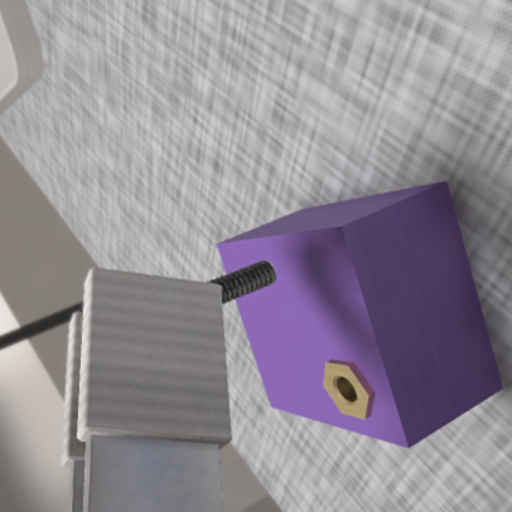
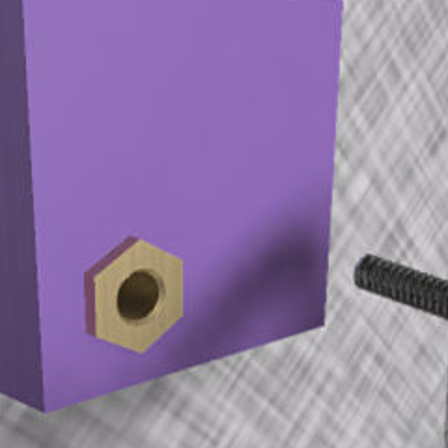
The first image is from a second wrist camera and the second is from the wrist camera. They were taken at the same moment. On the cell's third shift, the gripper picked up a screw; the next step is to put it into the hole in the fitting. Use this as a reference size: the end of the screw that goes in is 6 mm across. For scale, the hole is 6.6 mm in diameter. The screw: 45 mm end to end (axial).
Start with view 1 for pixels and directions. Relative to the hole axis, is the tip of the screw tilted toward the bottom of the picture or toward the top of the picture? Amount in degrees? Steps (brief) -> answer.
Tip at (268, 271)
10 mm back along its center line: (232, 285)
If it were straight, that would be at (232, 288)
The difference has a component of 1.2 px toward the top of the picture
At about 4.57 px/mm, that's 1.2 / 4.57 = 0.3 mm
Its tail end leans asin(0.3 / 10) = 2° that way, so its tip points toward the bottom of the picture
Answer: down, 2°

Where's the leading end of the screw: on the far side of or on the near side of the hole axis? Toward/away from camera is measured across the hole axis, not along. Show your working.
View 1: tip at (268, 271), hole at (344, 390)
View 2: tip at (363, 270), hole at (141, 297)
Let g be the gap along the axis, d the offset away from view 1's camera, and s the offset downward in view 1
s ≈ -31.8 mm
In view 1 it looks 0.2 mm out along the axis: 0.84 g + 0.54 d + 0.07 s = 0.2
In view 2 it looks 28.4 mm out along the axis: 0.68 g - 0.53 d - 0.51 s = 28.4
Solving: g = 9.7 mm, d = -10.6 mm
Answer: near side

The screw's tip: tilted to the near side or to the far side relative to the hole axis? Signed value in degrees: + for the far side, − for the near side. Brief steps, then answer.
If it were straight, the screw would be seen about 58° from end-on
It's seen about 54° from end-on
Its tail end leans 58 - 54 = 4° to the near side, so its tip points to the far side
Answer: 4
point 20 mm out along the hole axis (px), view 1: (278, 427)
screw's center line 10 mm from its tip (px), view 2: (416, 289)
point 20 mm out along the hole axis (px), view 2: (255, 337)
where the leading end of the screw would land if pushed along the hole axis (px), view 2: (316, 256)
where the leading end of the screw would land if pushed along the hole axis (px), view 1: (301, 257)
